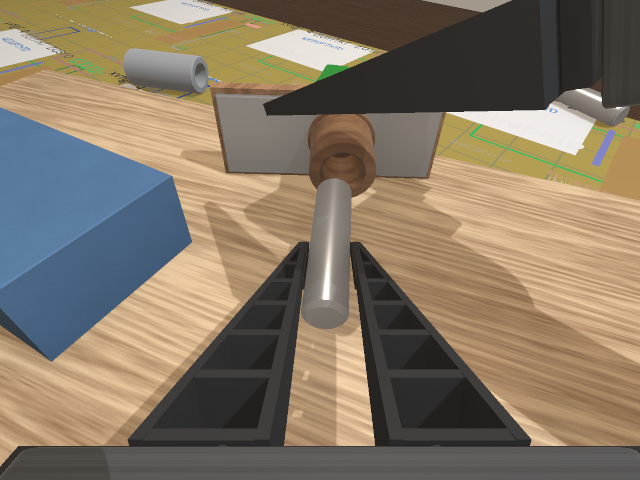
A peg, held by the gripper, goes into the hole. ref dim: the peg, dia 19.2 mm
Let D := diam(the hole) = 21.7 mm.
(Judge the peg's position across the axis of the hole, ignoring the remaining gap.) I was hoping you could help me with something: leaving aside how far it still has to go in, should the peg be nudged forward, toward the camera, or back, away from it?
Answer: forward
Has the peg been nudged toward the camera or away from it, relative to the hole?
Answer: Away from it
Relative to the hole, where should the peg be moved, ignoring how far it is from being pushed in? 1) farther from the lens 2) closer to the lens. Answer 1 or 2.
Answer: 2
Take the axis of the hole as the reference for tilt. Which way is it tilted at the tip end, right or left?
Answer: right
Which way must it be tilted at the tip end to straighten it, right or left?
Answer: left
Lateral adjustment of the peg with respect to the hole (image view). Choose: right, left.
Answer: Right
